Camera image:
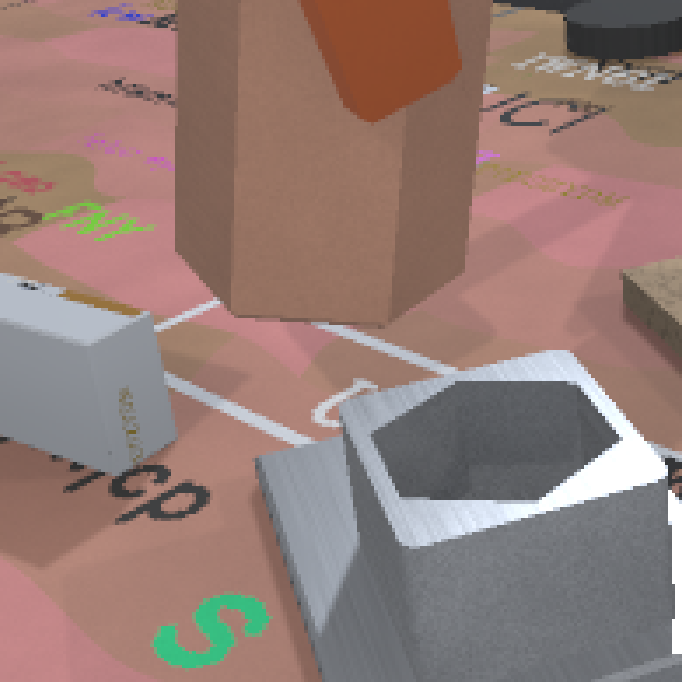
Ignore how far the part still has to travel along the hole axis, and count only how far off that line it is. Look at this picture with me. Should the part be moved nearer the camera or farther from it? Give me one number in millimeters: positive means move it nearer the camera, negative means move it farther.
-6.0 mm
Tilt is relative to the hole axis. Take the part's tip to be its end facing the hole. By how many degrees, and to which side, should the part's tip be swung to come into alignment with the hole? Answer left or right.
11 degrees, right
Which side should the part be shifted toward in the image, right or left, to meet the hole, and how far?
Right, 21.2 mm
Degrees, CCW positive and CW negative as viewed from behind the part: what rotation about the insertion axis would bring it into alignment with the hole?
-14°
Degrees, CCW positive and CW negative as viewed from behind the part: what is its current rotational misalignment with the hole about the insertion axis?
14°
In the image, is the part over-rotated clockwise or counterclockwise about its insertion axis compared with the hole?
counterclockwise
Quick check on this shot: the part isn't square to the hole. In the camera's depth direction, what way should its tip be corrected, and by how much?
Toward the camera, 3°
